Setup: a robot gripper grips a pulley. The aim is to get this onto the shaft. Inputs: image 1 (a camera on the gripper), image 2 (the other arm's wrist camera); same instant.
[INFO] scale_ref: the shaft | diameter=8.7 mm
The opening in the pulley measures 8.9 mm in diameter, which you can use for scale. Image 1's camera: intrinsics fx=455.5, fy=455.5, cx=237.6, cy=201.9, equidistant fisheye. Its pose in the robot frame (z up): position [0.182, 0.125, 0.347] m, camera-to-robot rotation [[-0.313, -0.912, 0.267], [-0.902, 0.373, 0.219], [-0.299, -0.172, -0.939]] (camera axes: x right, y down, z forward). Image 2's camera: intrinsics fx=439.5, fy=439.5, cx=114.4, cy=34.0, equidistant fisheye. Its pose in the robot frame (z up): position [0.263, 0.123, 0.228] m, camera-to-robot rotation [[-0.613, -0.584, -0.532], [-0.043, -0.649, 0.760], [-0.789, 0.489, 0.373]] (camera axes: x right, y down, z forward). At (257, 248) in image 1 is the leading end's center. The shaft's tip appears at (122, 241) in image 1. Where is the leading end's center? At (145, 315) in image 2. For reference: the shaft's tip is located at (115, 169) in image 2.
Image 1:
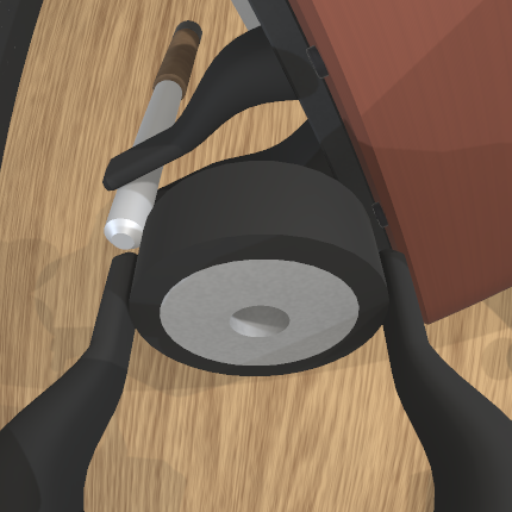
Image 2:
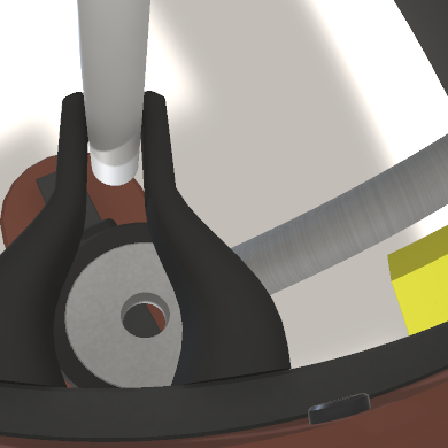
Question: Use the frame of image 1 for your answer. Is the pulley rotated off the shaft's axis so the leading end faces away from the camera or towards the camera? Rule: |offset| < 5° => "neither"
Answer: neither

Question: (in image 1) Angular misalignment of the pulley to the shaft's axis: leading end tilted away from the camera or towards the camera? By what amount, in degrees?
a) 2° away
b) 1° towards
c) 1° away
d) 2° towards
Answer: d

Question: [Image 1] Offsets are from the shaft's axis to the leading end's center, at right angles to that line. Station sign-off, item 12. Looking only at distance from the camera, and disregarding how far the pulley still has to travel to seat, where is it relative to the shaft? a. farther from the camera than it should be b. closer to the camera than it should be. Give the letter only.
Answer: b
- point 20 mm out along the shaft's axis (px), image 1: (100, 326)
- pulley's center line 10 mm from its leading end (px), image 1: (259, 297)
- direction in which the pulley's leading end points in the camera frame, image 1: [0.01, -0.68, 0.73]
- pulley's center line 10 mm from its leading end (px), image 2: (144, 320)
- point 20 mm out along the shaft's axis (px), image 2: (115, 207)
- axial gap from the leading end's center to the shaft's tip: 8.2 mm
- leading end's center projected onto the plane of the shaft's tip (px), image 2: (147, 309)
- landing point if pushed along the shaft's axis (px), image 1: (257, 215)
